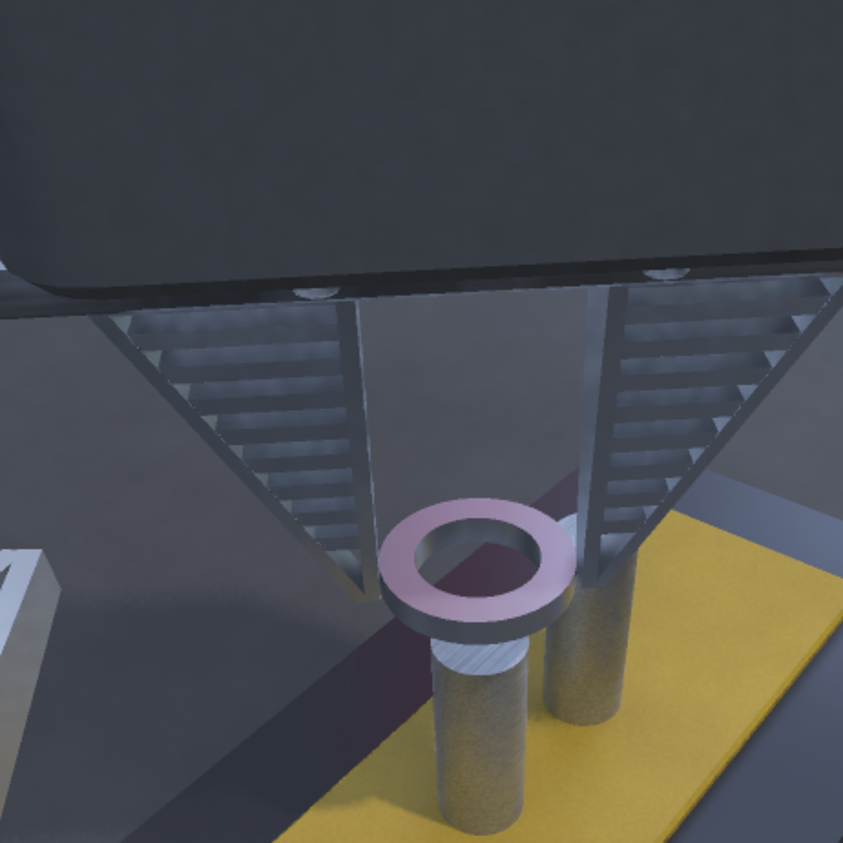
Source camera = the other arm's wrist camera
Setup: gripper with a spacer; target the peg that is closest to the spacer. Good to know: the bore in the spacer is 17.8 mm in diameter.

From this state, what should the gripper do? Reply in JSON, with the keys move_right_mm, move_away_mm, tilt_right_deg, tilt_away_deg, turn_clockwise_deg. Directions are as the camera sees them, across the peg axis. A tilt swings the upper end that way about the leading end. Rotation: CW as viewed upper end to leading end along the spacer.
{"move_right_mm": 0.2, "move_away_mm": 0.2, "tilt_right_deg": 0, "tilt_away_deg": 0, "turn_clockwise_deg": 0}
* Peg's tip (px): (479,641)
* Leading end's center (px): (477,580)
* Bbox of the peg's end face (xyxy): [430, 608, 528, 675]
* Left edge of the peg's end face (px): (430,641)
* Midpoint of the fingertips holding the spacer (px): (479,582)
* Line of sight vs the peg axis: 47°
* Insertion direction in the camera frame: [0.03, 0.74, 0.67]
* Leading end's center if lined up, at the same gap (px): (479,579)
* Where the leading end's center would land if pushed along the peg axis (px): (478,641)
